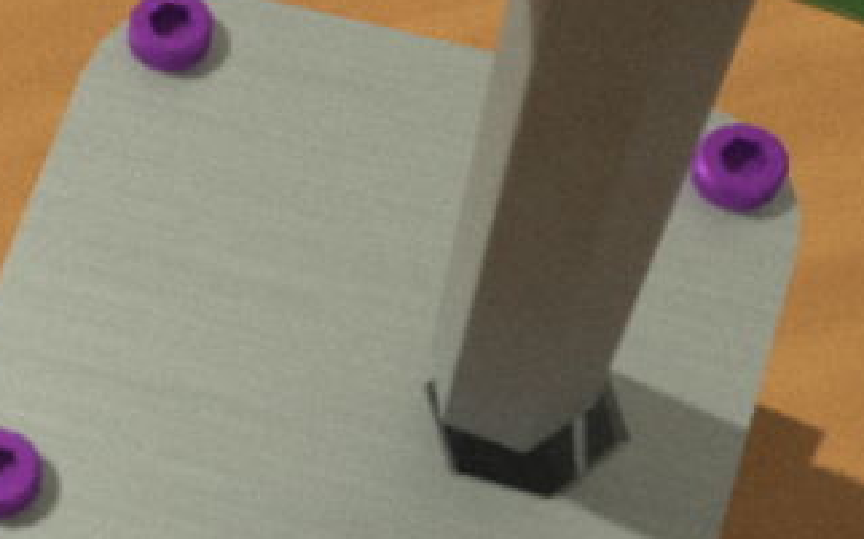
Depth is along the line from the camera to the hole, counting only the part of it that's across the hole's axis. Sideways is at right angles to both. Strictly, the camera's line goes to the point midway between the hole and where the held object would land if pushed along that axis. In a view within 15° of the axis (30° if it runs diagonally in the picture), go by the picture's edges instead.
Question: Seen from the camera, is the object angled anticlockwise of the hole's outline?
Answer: No
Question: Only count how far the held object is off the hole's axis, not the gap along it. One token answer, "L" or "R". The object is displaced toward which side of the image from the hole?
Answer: L
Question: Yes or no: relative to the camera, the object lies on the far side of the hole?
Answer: Yes
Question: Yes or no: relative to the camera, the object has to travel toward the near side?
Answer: Yes
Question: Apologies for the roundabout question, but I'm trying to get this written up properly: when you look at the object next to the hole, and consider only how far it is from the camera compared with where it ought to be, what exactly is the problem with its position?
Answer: It's too far from the camera
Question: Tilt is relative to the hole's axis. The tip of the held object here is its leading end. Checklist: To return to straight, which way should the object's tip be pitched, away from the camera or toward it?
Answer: The tip should be pitched 2.2° toward the camera.
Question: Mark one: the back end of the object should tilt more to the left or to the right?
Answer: right
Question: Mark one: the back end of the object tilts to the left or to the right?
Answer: left
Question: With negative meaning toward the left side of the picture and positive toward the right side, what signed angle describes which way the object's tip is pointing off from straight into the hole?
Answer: +1.9°
